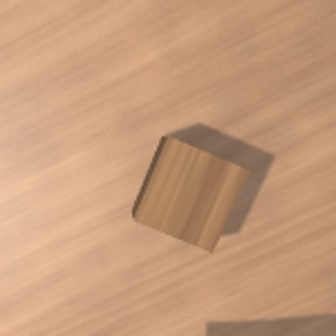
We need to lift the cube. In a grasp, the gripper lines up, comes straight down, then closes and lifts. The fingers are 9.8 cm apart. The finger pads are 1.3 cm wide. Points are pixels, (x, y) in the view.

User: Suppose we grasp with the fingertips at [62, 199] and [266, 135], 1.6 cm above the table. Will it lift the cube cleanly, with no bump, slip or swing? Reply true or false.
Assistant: false
